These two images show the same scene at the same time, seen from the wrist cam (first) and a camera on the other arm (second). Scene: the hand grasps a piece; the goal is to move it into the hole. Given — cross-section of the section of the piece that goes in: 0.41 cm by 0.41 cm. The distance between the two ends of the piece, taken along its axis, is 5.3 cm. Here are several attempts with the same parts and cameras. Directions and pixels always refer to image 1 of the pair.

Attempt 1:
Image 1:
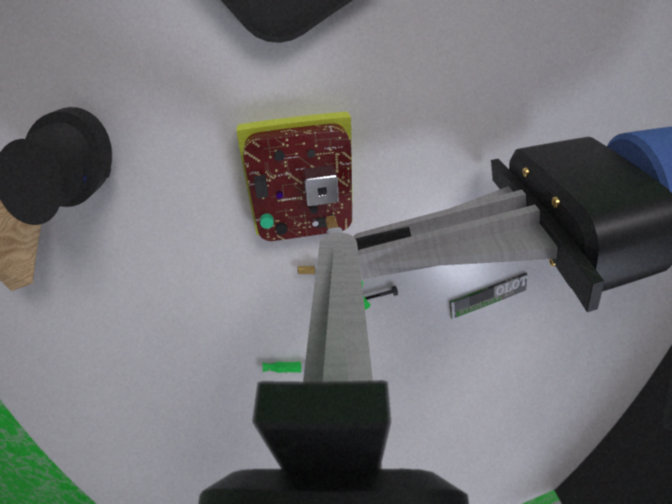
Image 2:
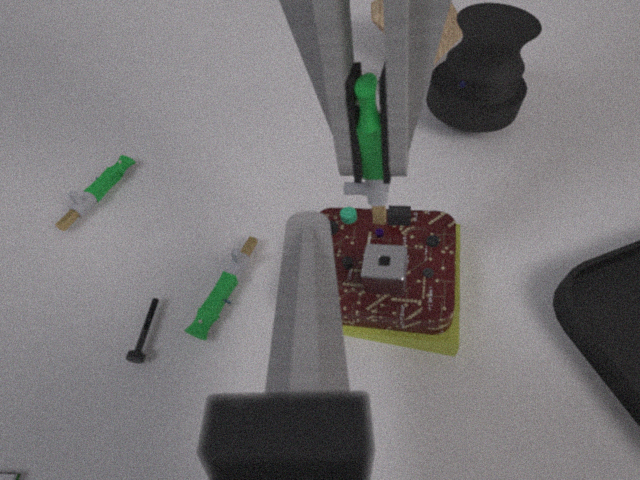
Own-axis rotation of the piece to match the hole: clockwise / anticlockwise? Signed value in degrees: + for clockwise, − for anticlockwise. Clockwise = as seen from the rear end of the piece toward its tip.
0.0
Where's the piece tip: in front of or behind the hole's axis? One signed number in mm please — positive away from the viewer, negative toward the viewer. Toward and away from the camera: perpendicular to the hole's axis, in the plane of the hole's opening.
0.0
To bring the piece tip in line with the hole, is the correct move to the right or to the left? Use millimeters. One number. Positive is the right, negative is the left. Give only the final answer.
0.0
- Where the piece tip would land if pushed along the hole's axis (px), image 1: [322, 191]

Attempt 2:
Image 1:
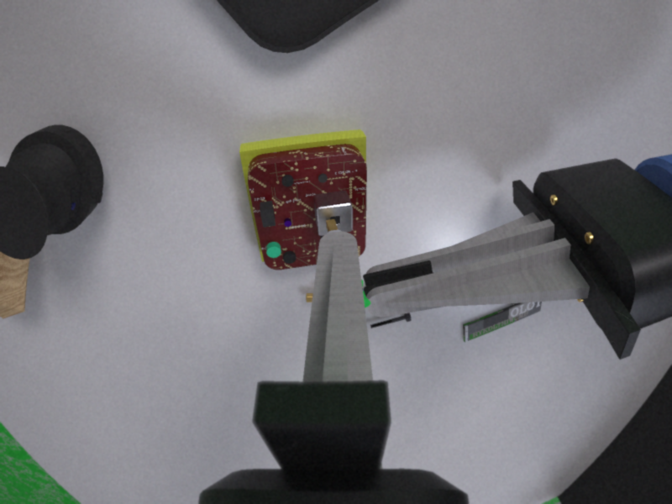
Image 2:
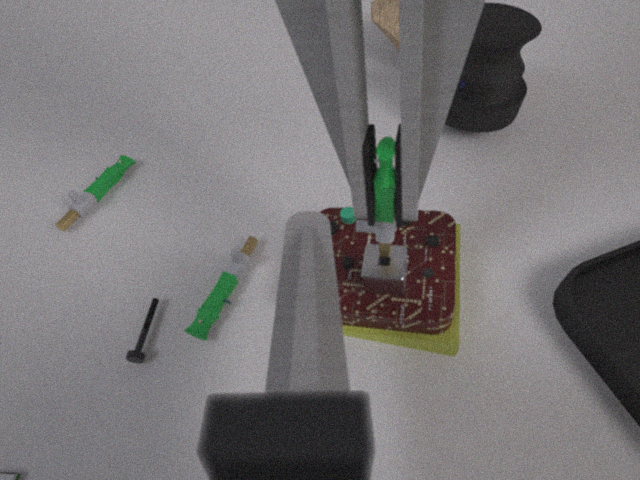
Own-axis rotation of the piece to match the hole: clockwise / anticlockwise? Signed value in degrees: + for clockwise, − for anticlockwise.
-0.8
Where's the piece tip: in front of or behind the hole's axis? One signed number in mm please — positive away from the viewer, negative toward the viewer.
-0.6
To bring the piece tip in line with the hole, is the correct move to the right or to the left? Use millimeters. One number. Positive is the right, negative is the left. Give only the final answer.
+2.4
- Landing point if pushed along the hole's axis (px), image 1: [329, 220]

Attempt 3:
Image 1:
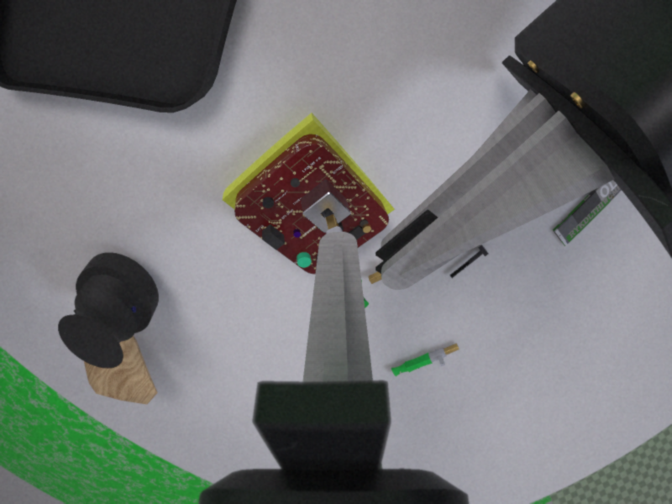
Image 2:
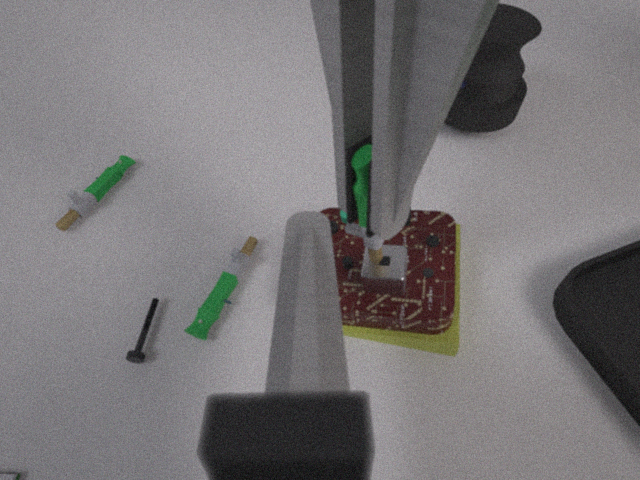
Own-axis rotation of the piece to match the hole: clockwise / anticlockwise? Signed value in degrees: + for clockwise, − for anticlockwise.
-15.7
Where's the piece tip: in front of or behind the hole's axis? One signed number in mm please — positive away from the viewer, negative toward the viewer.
+3.0
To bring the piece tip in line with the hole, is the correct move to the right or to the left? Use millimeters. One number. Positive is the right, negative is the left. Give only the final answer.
-1.1
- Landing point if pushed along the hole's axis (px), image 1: [330, 218]

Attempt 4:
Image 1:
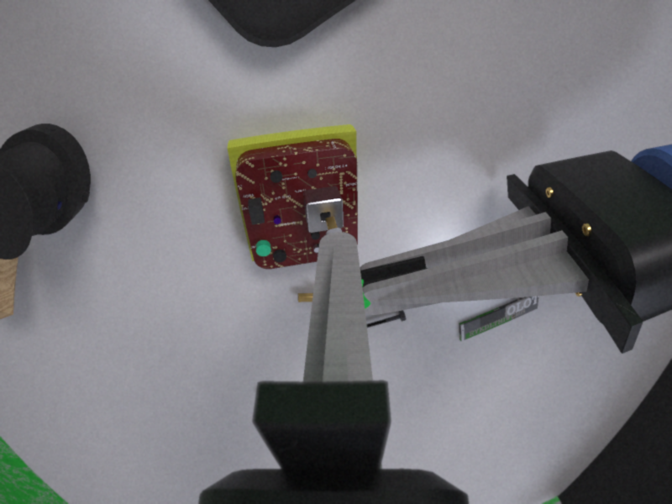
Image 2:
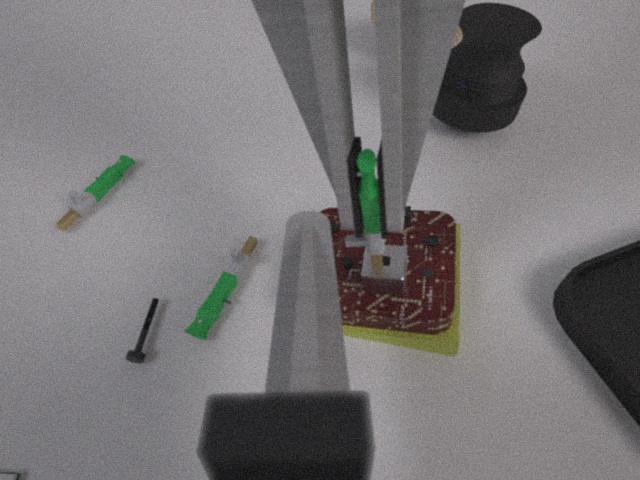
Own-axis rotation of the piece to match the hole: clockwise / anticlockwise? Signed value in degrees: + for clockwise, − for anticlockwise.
+7.9
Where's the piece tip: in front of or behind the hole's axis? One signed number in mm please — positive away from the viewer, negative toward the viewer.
+2.8
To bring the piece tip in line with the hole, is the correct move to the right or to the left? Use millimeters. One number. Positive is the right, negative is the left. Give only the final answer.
-1.5
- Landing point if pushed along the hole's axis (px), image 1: [330, 220]
